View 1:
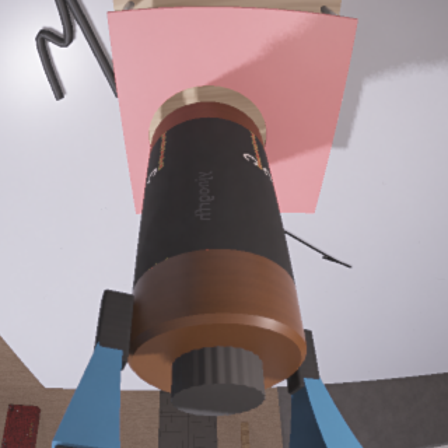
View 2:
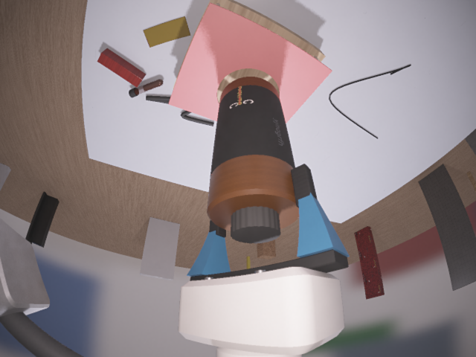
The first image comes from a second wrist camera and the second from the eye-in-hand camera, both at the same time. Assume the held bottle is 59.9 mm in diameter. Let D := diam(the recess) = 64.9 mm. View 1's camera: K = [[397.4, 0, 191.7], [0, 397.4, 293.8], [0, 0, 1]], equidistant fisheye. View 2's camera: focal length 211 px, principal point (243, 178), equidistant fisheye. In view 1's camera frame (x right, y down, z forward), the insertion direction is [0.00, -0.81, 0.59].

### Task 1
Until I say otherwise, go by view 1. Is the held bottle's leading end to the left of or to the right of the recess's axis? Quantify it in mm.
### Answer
Left, 1 mm

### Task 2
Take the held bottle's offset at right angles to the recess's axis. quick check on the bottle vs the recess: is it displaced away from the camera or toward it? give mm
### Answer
away from the camera, 2 mm

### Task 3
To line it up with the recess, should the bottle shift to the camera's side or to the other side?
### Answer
the camera's side
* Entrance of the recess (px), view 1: (207, 138)
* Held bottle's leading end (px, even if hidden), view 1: (206, 148)
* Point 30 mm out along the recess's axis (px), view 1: (209, 170)
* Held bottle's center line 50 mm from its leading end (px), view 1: (210, 210)
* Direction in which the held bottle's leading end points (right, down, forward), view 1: [0.00, -0.81, 0.58]
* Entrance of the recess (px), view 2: (248, 96)
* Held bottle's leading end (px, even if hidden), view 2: (249, 101)
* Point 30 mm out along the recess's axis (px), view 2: (249, 113)
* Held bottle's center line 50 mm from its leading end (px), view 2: (251, 134)
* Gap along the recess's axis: 8 mm
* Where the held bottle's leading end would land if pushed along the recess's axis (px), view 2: (249, 97)
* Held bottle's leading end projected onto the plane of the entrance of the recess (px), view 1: (206, 141)
